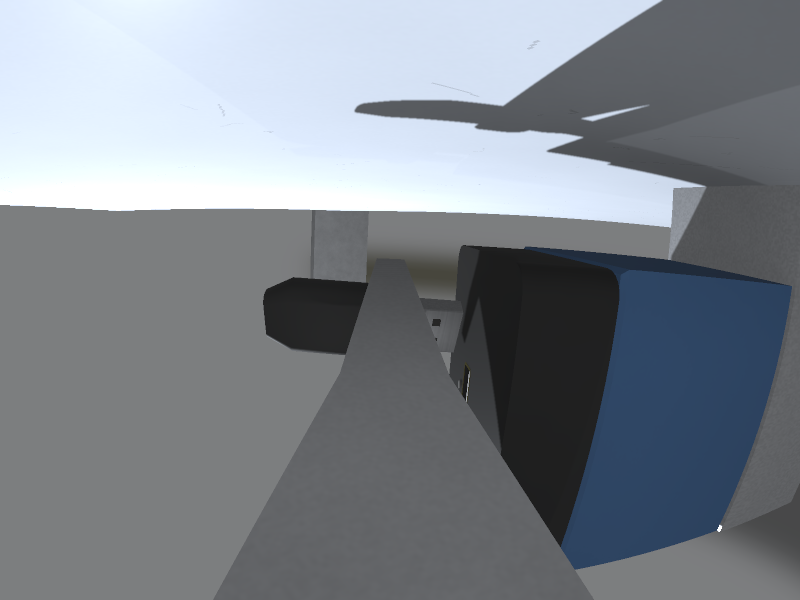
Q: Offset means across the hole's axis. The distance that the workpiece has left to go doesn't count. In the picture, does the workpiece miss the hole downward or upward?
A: It misses upward in the picture.
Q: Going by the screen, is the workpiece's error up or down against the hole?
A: The error is up on the screen.
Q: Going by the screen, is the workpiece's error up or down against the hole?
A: The error is up on the screen.
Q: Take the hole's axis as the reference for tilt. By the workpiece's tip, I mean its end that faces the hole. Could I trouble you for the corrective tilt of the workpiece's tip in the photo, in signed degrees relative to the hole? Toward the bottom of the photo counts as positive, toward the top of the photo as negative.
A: -2°
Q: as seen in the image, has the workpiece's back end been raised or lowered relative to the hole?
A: it's been raised.
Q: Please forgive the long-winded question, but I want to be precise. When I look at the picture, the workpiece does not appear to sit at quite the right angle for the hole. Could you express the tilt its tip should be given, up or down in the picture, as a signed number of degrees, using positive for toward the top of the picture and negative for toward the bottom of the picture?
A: +2°
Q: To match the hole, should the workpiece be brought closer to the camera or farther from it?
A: Closer
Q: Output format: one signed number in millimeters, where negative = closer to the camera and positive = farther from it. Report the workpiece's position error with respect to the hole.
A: 2
